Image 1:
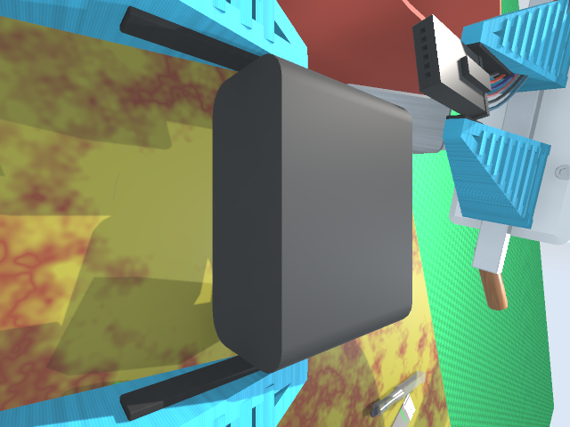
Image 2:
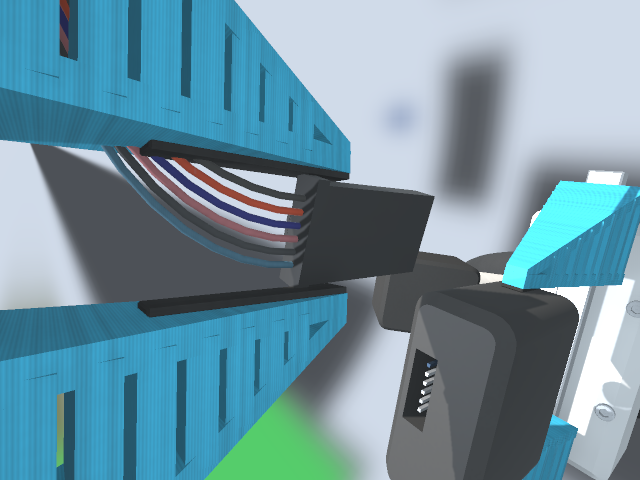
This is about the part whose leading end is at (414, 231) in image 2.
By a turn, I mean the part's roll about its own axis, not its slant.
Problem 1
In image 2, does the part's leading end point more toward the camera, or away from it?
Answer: Away

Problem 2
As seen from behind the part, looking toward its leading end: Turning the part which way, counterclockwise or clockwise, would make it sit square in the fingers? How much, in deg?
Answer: Counterclockwise, 18 degrees

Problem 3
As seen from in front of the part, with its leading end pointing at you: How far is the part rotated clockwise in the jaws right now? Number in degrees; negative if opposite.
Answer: -18

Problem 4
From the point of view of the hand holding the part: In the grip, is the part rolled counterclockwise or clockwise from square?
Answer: Clockwise
